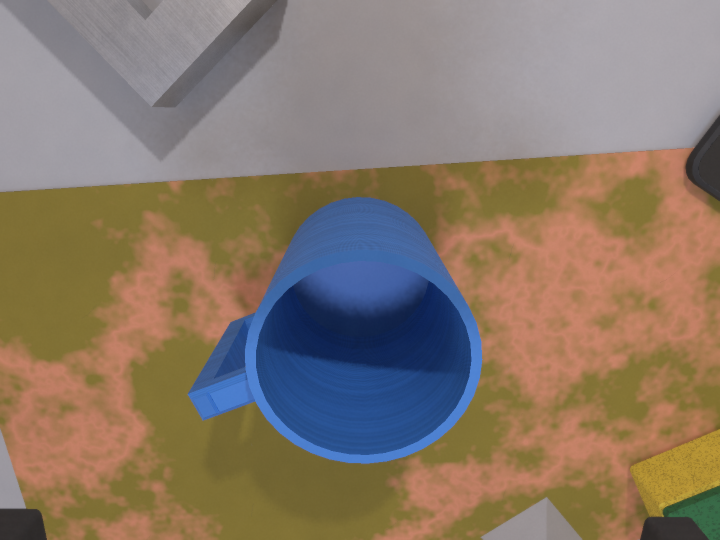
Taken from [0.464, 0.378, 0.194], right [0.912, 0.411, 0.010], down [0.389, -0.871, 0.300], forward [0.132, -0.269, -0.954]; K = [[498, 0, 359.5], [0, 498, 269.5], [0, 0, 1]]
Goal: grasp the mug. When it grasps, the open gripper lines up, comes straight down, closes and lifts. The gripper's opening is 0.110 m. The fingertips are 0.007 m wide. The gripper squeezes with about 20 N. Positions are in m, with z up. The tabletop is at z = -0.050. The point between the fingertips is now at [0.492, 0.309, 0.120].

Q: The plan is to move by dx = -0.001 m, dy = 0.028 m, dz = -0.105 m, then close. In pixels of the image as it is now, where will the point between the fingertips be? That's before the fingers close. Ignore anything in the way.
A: [377, 248]

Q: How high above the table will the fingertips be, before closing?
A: 0.065 m

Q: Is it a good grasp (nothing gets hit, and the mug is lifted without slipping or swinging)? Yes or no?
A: No
